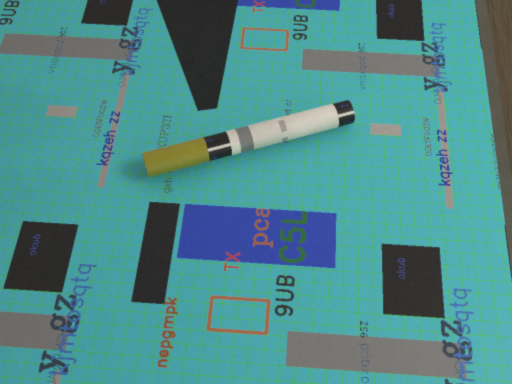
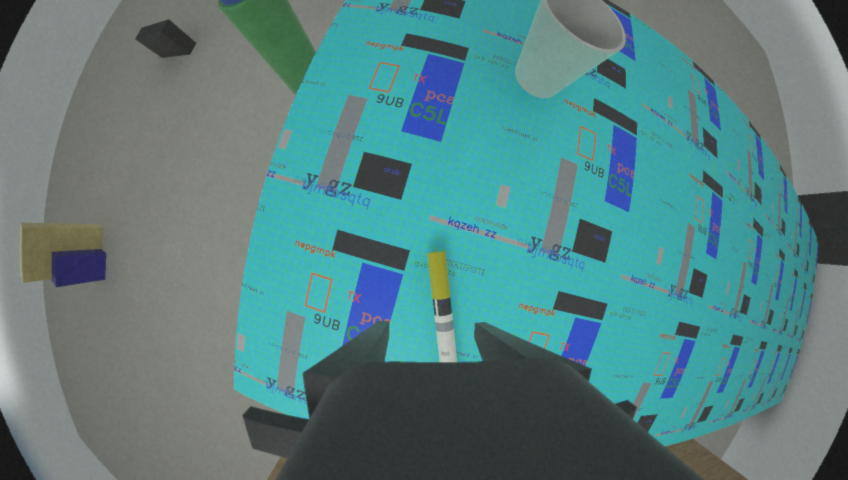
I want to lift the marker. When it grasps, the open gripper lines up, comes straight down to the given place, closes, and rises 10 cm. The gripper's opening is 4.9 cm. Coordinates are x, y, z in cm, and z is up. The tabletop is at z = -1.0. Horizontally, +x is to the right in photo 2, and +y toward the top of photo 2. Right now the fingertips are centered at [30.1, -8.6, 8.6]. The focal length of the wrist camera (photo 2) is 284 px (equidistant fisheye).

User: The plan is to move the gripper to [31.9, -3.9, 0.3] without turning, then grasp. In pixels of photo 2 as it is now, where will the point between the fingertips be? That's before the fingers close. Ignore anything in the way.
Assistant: [448, 242]

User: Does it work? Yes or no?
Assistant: No
